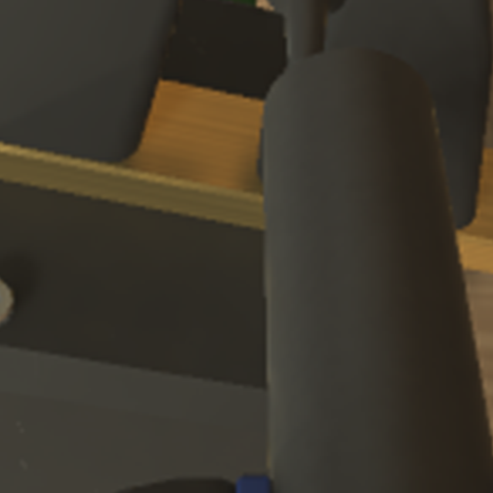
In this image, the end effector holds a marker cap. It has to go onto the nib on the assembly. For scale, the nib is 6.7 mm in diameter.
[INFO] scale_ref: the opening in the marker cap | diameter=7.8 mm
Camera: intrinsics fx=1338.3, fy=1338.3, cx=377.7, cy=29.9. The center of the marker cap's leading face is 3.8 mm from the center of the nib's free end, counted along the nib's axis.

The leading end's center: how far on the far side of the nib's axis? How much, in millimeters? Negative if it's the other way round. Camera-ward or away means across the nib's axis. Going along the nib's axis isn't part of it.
0
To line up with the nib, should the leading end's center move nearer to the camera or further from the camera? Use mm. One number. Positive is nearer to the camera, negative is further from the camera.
0
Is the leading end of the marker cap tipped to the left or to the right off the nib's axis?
left
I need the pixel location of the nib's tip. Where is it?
(305, 70)
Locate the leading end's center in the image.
(348, 111)
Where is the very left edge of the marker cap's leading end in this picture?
(262, 115)
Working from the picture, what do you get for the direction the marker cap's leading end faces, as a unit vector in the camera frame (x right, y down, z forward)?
[-0.08, -0.61, 0.79]
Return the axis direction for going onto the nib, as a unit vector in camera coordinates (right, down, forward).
[-0.04, -0.61, 0.79]
